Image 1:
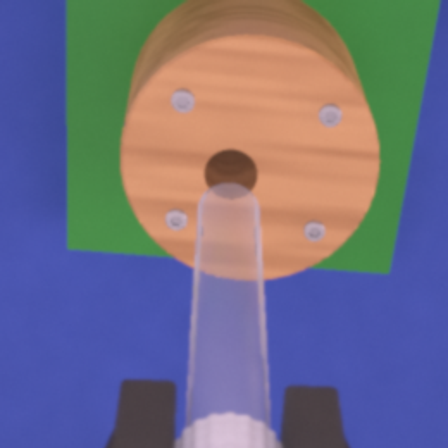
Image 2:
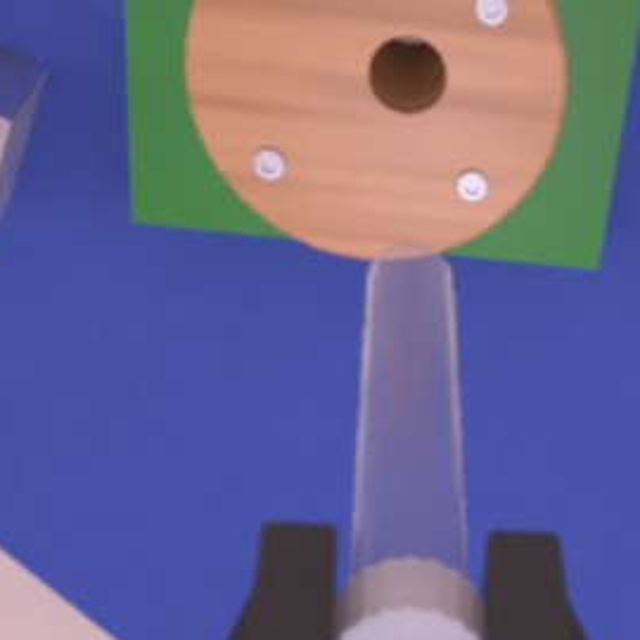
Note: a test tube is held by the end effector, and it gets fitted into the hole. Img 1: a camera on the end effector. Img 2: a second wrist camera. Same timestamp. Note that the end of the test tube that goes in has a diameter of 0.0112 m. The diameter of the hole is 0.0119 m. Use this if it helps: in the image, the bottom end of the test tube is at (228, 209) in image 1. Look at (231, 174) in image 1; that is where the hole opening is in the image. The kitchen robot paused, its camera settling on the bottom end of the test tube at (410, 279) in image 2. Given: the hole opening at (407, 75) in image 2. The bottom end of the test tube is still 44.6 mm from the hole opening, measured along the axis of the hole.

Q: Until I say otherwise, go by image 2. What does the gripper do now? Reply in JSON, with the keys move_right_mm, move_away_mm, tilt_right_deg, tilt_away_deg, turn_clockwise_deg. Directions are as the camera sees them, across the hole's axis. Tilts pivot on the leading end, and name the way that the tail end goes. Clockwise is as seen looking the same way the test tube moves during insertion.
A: {"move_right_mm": -1.7, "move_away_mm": -12.1, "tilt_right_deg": -1, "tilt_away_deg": 1, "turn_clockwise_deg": 0}
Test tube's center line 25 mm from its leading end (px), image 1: (228, 276)
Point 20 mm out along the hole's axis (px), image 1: (232, 213)
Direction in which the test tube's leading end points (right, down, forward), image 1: [-0.07, -0.59, 0.80]
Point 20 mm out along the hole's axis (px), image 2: (404, 122)
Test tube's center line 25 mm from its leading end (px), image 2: (409, 371)
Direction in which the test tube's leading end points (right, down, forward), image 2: [-0.07, -0.59, 0.80]
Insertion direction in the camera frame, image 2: [-0.06, -0.60, 0.80]
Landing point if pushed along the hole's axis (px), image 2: (415, 154)
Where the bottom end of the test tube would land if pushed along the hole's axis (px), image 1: (225, 121)
